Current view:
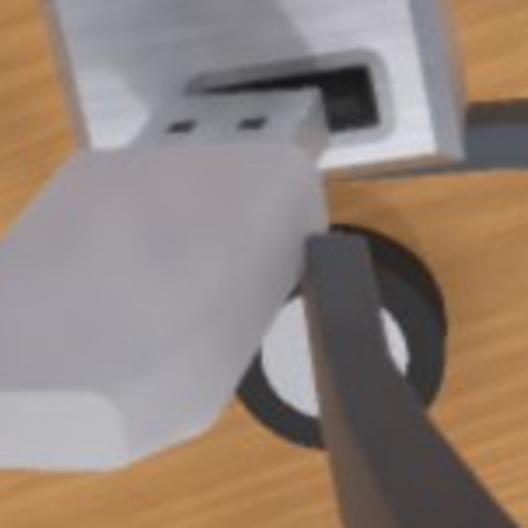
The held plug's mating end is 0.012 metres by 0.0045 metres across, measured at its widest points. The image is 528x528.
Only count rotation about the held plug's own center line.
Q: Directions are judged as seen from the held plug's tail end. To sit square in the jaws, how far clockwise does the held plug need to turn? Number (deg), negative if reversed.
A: 13

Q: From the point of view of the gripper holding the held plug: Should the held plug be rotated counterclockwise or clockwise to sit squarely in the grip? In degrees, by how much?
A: Clockwise, 13°
